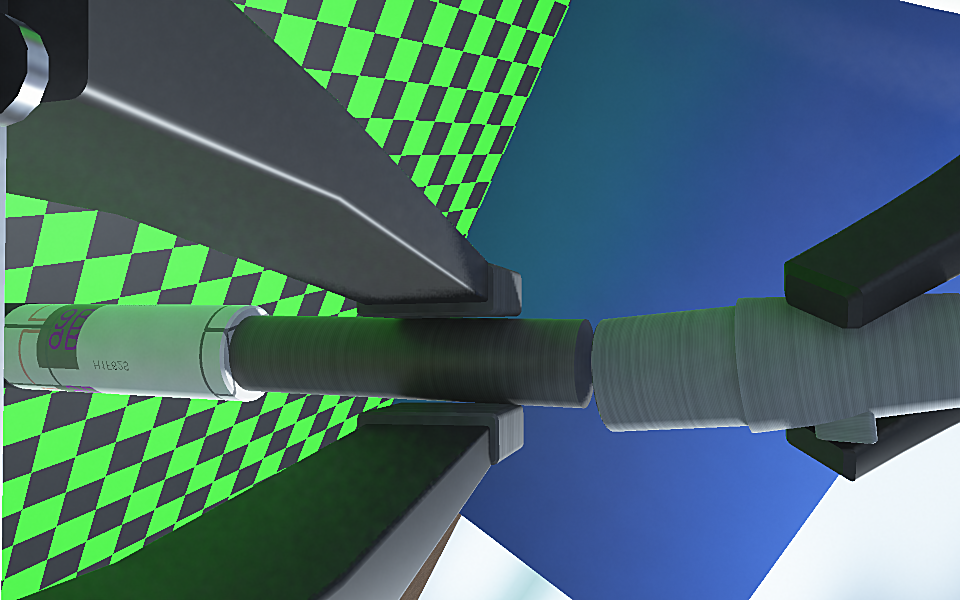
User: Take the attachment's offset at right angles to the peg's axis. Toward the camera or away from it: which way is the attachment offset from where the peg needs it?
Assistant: Away
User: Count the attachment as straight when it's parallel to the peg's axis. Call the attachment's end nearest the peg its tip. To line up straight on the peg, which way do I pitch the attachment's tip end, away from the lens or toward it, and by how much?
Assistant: Toward the lens, 4°
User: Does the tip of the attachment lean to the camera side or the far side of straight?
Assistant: It leans to the far side, by 4°.
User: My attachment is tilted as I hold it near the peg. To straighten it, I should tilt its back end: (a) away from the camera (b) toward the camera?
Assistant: a
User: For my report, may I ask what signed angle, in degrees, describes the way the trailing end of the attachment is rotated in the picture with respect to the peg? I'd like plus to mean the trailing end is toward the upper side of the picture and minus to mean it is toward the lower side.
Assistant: +6°
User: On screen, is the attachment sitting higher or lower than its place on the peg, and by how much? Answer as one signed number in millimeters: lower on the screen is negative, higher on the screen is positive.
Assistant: -2.0 mm
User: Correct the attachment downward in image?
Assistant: No
